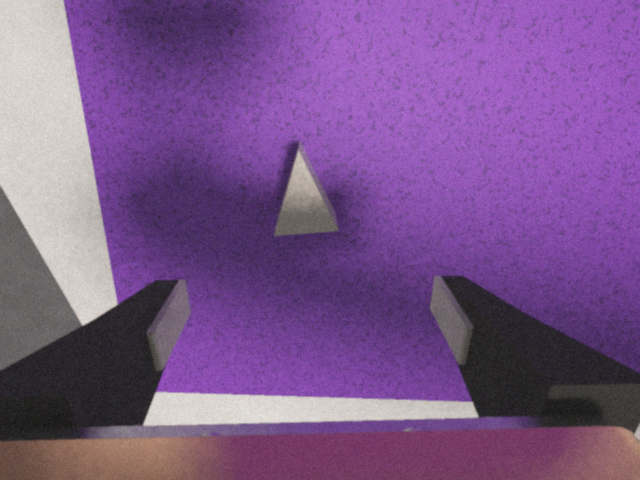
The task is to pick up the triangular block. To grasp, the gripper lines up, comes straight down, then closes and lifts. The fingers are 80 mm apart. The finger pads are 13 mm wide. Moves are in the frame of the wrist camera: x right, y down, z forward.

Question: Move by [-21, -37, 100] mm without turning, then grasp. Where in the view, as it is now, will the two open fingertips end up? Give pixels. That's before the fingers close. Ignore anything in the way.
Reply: [212, 209] and [347, 207]

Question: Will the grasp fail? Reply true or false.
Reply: false
